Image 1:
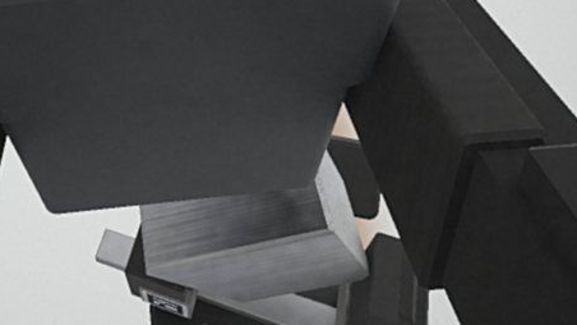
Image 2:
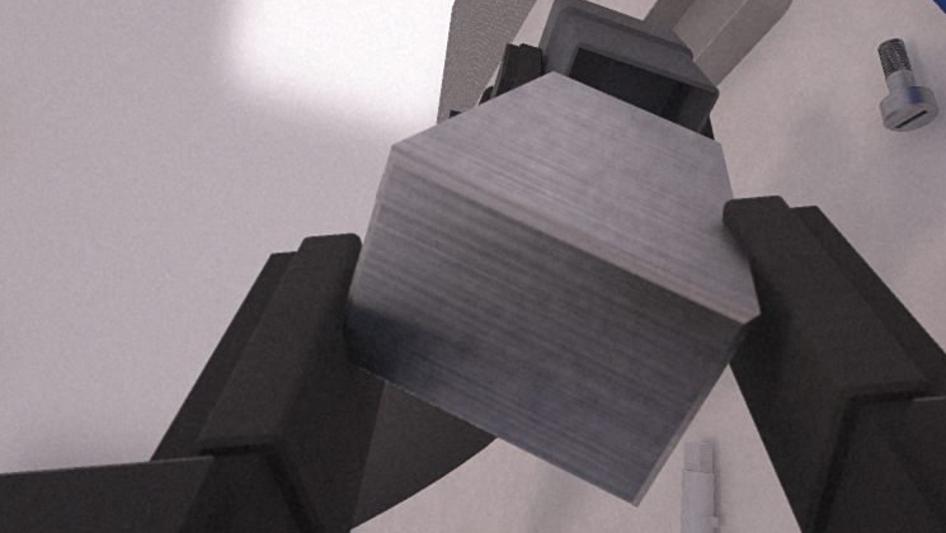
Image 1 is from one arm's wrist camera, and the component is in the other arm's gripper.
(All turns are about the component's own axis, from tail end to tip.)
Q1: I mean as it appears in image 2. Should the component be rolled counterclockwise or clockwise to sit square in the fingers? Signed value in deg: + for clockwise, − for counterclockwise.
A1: -26.5

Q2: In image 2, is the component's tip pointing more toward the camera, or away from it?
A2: away

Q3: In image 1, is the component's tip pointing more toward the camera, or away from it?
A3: toward

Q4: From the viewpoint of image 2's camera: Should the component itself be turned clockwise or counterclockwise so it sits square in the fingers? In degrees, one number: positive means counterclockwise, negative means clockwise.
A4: +26.5

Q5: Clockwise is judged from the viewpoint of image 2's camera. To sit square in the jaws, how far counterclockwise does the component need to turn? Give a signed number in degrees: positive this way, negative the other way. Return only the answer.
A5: +26.5
